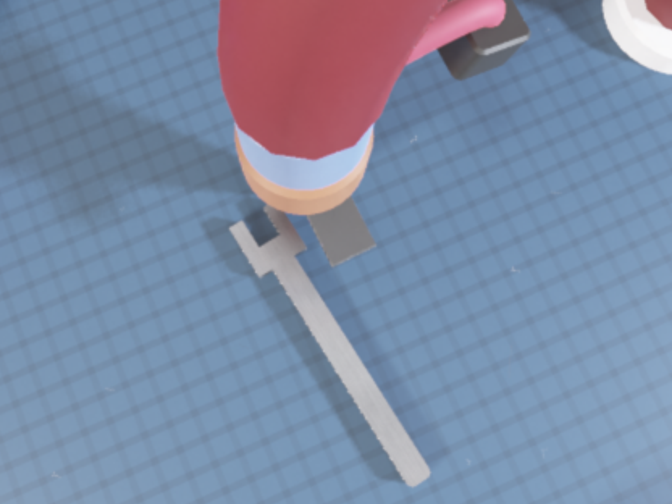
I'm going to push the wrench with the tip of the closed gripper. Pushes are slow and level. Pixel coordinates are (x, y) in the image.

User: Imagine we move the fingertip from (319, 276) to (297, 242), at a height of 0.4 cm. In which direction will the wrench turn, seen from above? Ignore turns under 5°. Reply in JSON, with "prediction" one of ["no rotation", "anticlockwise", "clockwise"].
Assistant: {"prediction": "no rotation"}
